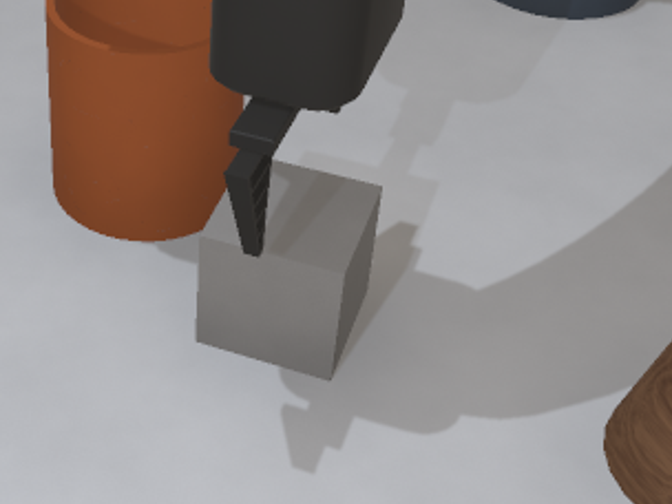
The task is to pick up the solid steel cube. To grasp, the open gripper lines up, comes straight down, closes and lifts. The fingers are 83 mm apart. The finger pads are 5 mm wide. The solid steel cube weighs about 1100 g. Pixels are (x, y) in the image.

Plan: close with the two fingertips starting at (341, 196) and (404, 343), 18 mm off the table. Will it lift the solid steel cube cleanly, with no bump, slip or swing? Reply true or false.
false
